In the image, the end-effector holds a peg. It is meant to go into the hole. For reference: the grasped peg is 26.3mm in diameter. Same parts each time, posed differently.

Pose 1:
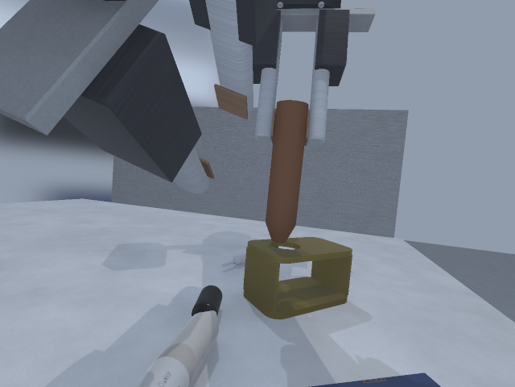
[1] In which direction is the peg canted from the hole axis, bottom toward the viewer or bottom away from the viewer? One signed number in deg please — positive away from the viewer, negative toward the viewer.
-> +2

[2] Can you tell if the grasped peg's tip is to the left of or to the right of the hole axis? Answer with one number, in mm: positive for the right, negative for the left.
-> -5.8
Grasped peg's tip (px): (278, 241)
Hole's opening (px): (285, 245)
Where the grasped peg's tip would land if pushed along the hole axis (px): (278, 243)
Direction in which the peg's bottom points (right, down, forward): [-0.09, 0.99, 0.10]

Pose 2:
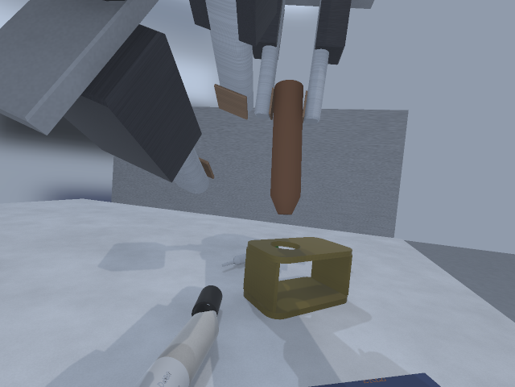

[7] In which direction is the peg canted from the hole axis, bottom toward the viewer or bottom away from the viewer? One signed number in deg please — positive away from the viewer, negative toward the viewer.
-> -10

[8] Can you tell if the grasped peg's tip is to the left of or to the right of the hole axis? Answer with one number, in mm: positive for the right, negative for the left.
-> -2.7
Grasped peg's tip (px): (284, 214)
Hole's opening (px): (285, 245)
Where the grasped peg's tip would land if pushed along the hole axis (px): (282, 244)
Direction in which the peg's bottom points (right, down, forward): [-0.04, 0.99, -0.12]

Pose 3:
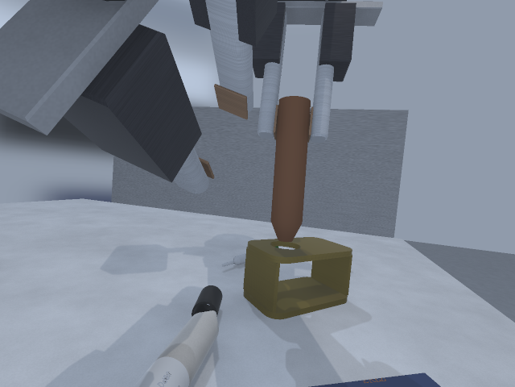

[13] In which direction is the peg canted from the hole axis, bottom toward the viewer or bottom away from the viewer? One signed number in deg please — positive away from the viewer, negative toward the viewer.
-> -2

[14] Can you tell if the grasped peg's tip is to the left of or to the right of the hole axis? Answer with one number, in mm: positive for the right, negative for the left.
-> -0.4
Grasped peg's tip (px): (285, 240)
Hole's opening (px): (285, 245)
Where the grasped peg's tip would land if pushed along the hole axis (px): (284, 246)
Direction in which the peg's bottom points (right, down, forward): [-0.07, 1.00, 0.02]

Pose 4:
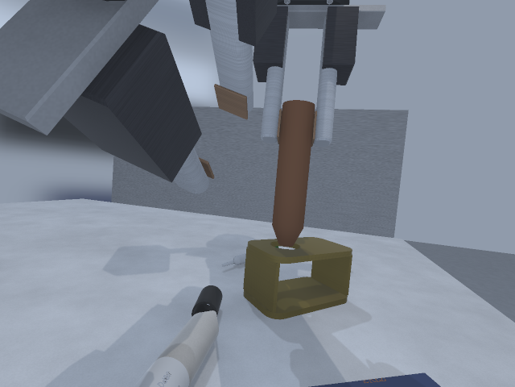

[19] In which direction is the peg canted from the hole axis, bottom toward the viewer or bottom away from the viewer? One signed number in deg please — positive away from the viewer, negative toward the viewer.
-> 0

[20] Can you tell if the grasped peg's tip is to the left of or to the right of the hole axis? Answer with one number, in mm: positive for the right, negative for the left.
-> +0.6
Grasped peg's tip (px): (285, 244)
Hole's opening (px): (285, 245)
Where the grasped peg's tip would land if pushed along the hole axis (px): (285, 246)
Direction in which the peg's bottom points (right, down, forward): [-0.08, 0.99, 0.06]

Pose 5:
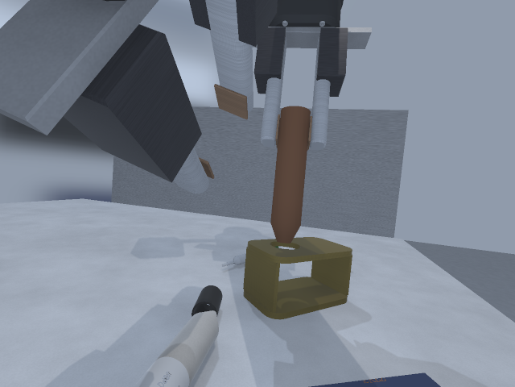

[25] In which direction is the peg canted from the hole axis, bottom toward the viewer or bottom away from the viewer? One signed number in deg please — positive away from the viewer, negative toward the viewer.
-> -6

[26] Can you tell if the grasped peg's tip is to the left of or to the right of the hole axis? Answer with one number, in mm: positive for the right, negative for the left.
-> -1.3
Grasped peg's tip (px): (283, 242)
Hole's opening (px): (285, 245)
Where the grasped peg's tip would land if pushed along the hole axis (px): (283, 244)
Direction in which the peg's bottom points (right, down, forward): [-0.10, 0.99, -0.05]

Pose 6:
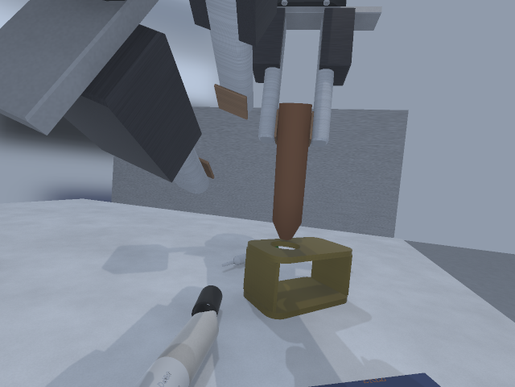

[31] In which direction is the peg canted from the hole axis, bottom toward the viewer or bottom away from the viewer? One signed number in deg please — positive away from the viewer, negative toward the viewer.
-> +12
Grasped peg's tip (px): (285, 237)
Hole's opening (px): (285, 245)
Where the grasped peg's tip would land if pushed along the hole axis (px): (285, 241)
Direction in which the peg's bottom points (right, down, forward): [-0.04, 0.96, 0.27]

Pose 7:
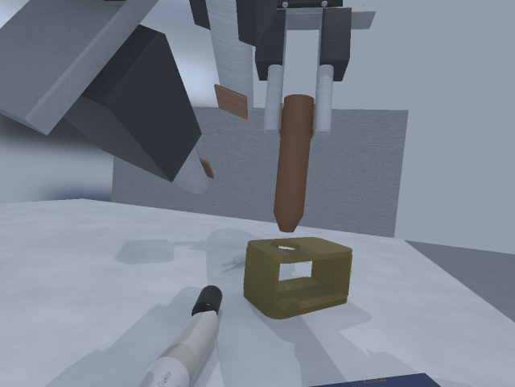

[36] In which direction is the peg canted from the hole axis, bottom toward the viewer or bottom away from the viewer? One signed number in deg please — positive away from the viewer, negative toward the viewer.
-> -2

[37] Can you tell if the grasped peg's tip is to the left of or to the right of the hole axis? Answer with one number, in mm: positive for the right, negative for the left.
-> +0.2
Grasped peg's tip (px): (286, 231)
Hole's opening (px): (285, 245)
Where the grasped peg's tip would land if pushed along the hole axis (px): (285, 243)
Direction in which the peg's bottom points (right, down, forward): [-0.09, 1.00, 0.02]
